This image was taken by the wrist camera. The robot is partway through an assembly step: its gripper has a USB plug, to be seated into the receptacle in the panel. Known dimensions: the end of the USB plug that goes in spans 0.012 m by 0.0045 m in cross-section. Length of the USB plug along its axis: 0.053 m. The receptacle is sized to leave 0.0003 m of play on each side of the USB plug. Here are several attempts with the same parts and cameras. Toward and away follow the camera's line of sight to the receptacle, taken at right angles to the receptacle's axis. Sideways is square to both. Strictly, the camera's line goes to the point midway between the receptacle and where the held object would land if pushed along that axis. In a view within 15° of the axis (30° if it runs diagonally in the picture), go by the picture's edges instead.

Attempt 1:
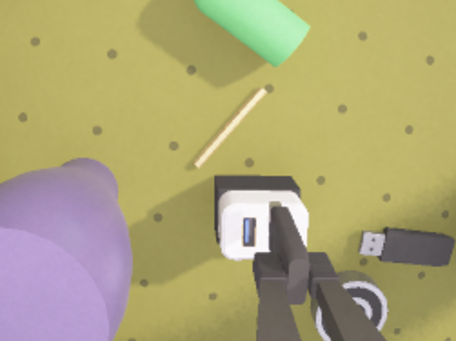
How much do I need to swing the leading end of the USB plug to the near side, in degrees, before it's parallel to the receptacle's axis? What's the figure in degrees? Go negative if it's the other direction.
-2
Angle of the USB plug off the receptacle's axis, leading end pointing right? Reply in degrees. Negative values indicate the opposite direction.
2
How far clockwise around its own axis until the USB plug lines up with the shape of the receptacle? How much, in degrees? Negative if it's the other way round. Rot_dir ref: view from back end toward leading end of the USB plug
0
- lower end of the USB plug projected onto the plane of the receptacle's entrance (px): (270, 208)
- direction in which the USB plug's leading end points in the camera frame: [0.00, -0.47, 0.88]
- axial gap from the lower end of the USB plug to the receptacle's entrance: 9.3 mm

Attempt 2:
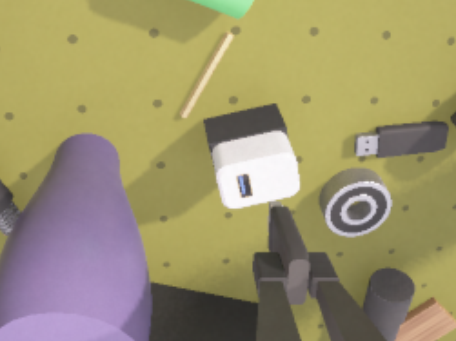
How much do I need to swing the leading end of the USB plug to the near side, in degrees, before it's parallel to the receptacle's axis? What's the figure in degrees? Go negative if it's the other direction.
18
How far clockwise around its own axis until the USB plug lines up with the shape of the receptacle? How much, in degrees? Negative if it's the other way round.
-14
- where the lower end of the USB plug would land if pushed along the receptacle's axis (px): (259, 168)
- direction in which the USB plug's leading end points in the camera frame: [0.00, -0.47, 0.88]
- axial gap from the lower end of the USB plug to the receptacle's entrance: 31.9 mm

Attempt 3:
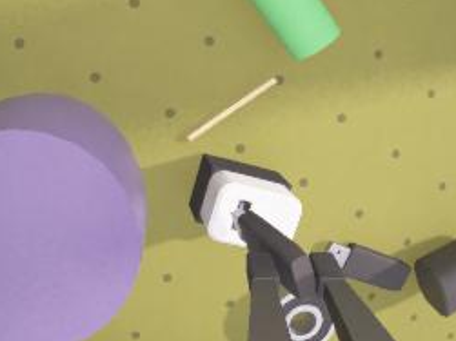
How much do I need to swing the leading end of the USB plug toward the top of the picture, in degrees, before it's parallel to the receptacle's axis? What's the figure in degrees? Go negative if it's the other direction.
2
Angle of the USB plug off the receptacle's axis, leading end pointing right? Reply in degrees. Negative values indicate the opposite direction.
-9
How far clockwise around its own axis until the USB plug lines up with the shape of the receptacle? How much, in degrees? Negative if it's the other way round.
36
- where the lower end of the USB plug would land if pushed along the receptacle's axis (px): (236, 218)
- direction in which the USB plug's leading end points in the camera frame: [-0.30, -0.39, 0.87]
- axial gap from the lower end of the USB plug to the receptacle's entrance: 5.0 mm

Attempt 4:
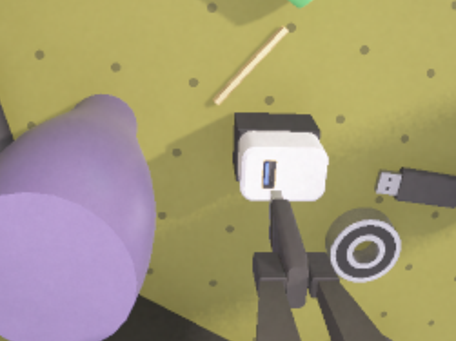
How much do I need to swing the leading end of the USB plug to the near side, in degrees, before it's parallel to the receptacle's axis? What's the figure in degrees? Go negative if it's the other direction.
0
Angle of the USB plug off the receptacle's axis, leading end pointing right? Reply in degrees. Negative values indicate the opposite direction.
0
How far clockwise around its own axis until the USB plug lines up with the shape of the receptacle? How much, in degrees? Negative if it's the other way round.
2
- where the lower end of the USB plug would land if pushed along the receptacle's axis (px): (268, 181)
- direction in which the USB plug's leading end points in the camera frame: [0.00, -0.58, 0.81]
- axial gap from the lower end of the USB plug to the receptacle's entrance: 20.1 mm

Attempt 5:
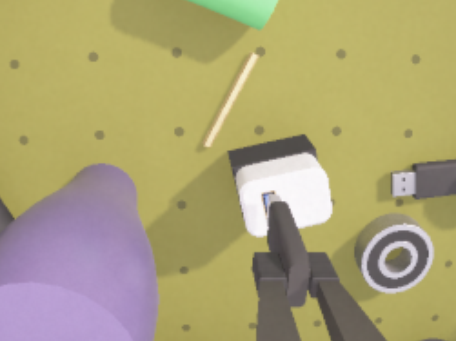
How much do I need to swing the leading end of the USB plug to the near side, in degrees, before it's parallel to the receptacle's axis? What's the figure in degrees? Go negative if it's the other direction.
-2
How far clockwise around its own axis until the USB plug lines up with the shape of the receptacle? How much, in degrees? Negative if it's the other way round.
-14
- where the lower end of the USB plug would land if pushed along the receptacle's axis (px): (270, 202)
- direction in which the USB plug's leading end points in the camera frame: [-0.02, -0.54, 0.84]
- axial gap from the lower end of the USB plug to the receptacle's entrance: 6.2 mm

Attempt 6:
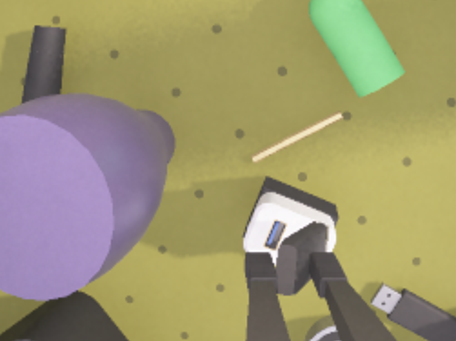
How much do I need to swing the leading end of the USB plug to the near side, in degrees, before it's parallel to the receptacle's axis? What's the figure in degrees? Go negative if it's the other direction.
8
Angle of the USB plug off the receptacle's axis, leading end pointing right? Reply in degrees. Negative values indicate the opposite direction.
14
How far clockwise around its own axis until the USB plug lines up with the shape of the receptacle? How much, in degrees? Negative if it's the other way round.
19
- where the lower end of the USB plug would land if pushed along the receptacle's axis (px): (321, 231)
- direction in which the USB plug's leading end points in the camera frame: [0.43, -0.23, 0.87]
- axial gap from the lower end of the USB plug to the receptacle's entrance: 11.8 mm

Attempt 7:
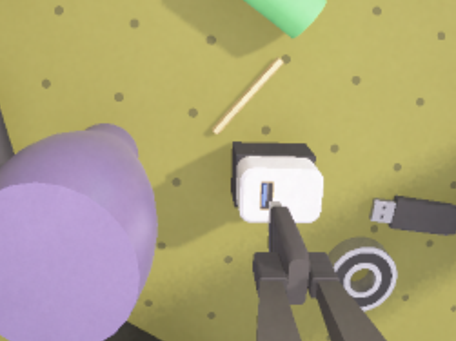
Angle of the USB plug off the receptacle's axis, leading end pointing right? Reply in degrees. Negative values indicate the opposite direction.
0
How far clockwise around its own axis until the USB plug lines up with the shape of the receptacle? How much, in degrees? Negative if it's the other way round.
0
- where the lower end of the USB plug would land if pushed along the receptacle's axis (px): (266, 196)
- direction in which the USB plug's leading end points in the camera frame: [0.00, -0.47, 0.88]
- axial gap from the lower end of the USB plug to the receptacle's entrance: 22.3 mm

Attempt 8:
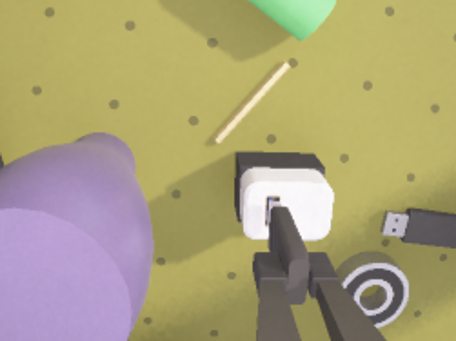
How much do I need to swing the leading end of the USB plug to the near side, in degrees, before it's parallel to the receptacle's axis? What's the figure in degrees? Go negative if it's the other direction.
0
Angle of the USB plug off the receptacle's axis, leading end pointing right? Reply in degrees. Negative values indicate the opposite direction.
0
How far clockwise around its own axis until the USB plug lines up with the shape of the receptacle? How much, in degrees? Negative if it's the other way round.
0
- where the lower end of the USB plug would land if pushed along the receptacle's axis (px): (272, 211)
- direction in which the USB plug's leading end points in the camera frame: [0.00, -0.47, 0.88]
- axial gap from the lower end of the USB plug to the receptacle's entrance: 4.4 mm
